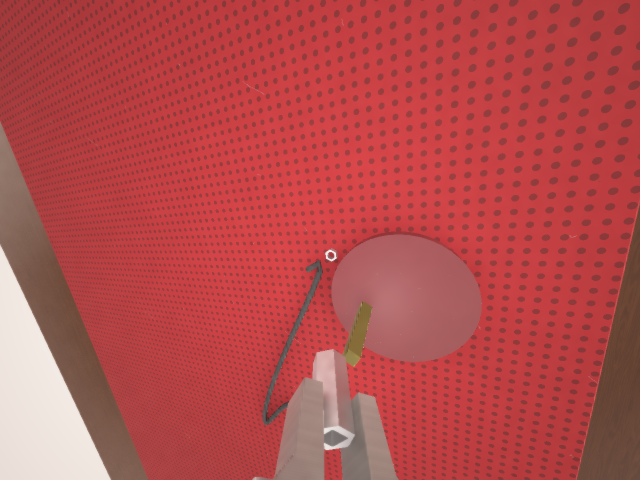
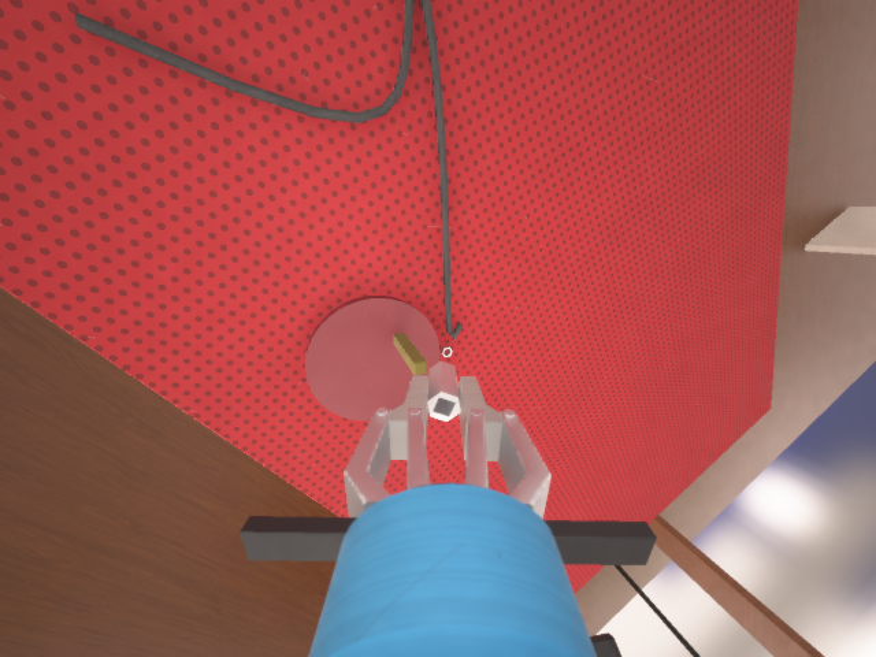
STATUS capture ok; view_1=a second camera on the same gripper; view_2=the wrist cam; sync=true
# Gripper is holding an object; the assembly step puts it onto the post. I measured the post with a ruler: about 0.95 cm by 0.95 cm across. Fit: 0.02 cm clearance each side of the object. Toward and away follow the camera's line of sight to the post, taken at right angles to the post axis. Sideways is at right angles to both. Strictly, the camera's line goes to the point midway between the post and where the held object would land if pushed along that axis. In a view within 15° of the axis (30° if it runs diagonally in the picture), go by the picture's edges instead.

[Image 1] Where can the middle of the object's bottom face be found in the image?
[329, 360]
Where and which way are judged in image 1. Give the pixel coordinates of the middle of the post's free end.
[350, 359]
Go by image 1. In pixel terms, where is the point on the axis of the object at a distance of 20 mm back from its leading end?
[330, 396]
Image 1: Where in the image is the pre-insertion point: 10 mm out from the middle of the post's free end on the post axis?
[346, 372]
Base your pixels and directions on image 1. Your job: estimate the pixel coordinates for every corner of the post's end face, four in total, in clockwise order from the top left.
[347, 351], [359, 359], [353, 366], [342, 359]
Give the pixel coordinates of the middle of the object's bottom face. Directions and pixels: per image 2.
[443, 373]
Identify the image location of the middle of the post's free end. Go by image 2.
[420, 368]
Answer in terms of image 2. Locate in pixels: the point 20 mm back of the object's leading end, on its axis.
[443, 390]
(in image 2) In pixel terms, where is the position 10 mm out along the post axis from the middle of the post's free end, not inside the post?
[425, 375]
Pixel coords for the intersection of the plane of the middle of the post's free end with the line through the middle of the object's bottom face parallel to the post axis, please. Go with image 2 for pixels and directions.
[437, 366]
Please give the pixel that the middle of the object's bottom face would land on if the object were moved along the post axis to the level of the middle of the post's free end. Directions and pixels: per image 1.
[334, 347]
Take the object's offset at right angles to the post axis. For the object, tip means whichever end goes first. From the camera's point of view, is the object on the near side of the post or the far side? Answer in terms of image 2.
The far side.
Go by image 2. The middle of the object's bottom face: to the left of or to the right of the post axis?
Right
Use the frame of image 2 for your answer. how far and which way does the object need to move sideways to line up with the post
9.7 mm left
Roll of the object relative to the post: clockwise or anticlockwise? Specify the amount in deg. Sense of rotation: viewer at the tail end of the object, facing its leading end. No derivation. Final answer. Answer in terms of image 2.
19.6° clockwise
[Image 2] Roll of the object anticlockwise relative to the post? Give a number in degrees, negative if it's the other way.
-19.6
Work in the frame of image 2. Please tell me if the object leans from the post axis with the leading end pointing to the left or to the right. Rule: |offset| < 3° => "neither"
Right
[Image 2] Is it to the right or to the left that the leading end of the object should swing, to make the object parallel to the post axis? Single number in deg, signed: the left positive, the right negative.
18.5
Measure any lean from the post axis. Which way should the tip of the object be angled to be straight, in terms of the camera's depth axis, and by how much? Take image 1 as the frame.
Away from the camera, 3.7°
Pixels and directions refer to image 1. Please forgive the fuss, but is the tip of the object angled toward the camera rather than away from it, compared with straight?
Yes
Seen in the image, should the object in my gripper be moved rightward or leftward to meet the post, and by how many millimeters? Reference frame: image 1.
Rightward, 11.6 mm
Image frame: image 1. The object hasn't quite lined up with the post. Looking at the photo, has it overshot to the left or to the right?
It has overshot to the left.
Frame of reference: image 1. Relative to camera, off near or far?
Near
